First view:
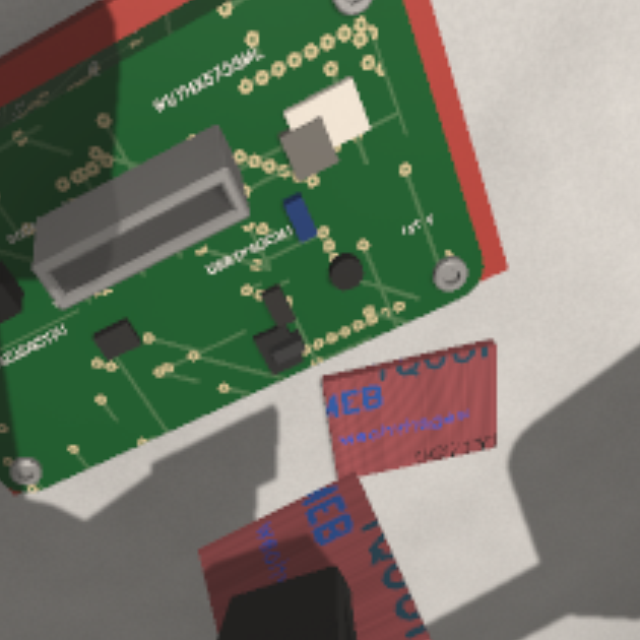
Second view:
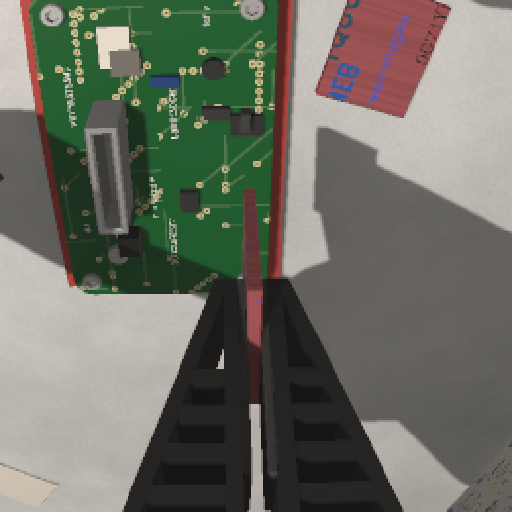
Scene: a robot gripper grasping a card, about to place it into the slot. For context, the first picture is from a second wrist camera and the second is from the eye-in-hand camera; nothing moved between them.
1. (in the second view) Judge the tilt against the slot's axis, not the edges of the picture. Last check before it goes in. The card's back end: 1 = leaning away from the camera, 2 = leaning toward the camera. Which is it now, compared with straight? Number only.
2
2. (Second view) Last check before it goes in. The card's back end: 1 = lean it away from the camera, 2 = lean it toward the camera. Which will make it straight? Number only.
1
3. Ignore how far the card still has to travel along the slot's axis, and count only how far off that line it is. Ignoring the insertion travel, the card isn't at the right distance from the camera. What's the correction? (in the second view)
Move it farther from the camera.
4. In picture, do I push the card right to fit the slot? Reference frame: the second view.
No
